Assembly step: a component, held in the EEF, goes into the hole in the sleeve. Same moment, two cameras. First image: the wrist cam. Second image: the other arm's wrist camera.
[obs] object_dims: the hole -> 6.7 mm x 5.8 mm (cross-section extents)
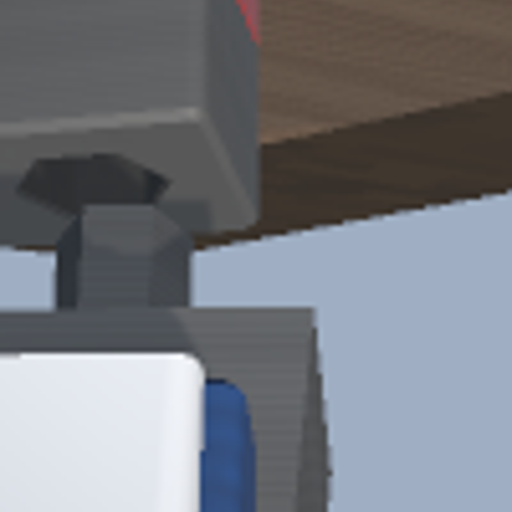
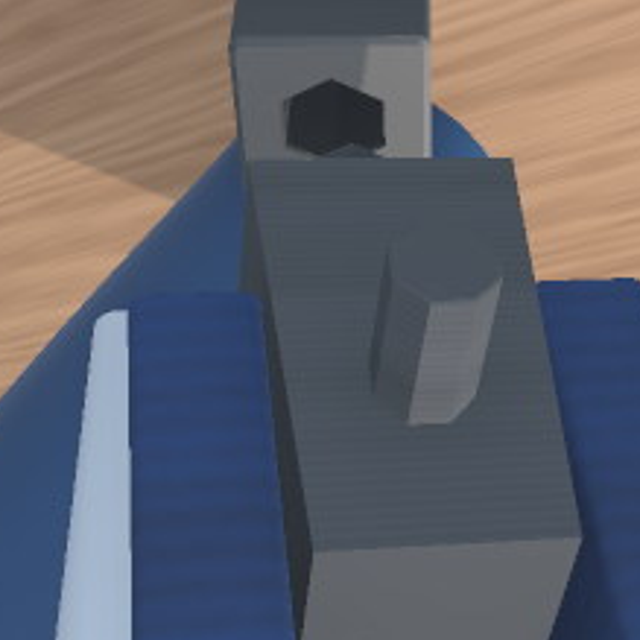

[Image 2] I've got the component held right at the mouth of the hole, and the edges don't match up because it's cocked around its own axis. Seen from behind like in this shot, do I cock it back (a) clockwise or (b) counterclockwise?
b

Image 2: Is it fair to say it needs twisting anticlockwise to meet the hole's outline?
Yes

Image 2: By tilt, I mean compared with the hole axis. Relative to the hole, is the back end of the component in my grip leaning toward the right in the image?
Yes

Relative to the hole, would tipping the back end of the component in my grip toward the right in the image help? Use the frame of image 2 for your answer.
No

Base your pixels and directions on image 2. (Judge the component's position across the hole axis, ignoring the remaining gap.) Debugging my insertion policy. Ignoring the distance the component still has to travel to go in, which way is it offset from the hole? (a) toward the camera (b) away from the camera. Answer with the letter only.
b

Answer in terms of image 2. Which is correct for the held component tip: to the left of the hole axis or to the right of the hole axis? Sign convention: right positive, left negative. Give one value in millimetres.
1.0
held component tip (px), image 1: [125, 236]
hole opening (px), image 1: [93, 187]
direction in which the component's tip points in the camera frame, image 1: [0.00, -0.91, 0.42]
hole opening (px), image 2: [333, 124]
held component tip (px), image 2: [348, 178]
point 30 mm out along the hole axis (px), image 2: [309, 558]
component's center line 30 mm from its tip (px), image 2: [426, 631]
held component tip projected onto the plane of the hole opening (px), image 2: [349, 146]
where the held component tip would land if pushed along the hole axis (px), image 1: [126, 175]
